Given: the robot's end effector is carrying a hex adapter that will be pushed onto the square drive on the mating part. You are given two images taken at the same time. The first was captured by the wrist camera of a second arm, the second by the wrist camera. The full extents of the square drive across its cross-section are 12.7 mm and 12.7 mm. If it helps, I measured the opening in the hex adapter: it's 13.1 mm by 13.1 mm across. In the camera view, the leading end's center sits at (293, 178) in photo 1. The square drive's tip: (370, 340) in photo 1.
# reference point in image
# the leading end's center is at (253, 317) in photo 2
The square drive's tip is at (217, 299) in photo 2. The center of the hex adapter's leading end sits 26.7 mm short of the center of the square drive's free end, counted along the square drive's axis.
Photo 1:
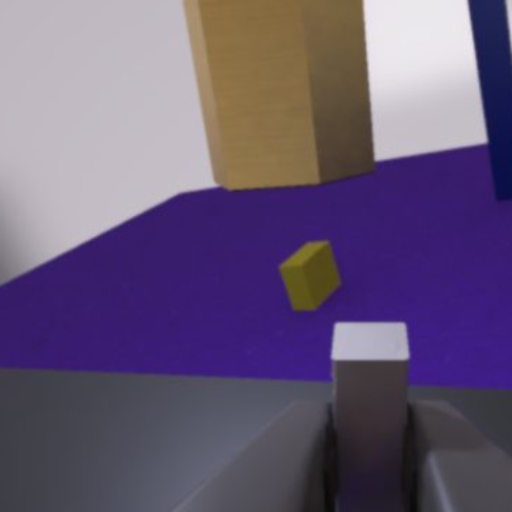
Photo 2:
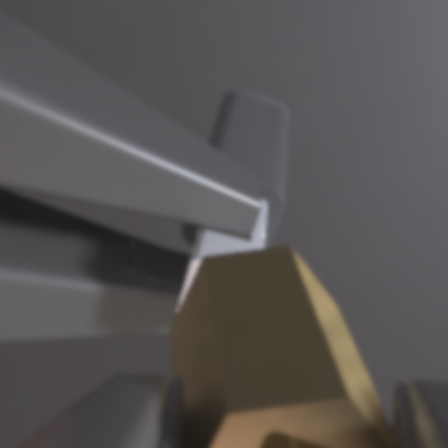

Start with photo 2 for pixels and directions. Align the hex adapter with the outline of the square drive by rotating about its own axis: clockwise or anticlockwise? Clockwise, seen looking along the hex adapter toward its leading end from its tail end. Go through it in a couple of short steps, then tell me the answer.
Across its leading end, its midline runs from (185, 292) to (318, 340)
Matched to the square drive, that would run from (182, 299) to (321, 334)
So it's rolled about 6° clockwise
Final answer: Anticlockwise
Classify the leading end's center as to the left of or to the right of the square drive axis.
Right
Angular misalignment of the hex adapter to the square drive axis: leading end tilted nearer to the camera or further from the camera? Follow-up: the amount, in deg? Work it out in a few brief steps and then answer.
Leading end at (253, 317)
30 mm back along its center line: (279, 420)
If it were straight, that would be at (242, 426)
The difference has a component of 10.1 px nearer to the camera
At about 6.78 px/mm, that's 10.1 / 6.78 = 1.5 mm
Its tail end leans asin(1.5 / 30) = 3° that way, so its leading end points further from the camera
Final answer: 3° further
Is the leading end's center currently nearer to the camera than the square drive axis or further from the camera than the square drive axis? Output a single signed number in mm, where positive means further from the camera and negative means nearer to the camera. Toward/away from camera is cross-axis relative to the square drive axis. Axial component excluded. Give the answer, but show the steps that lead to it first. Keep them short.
Photo 2: leading end at (253, 317), square drive at (217, 299)
Photo 1: leading end at (293, 178), square drive at (370, 340)
Let g be the gap along the axis, d the offset away from photo 2's camera, and s the offset to the right in photo 2
s ≈ 6.4 mm
In photo 2 it looks 1.7 mm out along the axis: 0.44 g + 0.9 d - 0.04 s = 1.7
In photo 1 it looks 25.2 mm out along the axis: 0.86 g + 0.09 d + 0.49 s = 25.2
Solving: g = 26.8 mm, d = -10.9 mm
Final answer: -10.9
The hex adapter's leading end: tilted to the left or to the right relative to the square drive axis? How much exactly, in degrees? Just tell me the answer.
9° left
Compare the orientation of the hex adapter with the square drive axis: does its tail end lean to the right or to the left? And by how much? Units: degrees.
9° right
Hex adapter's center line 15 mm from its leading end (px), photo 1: (280, 72)
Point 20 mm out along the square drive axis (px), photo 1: (370, 228)
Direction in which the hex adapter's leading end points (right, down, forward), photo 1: [0.08, 0.92, 0.38]
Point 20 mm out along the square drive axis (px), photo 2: (207, 352)
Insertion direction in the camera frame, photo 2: [0.01, -0.43, 0.90]
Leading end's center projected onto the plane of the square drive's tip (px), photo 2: (260, 249)
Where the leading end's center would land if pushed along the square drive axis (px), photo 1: (303, 327)
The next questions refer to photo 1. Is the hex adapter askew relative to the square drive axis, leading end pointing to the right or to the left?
Right
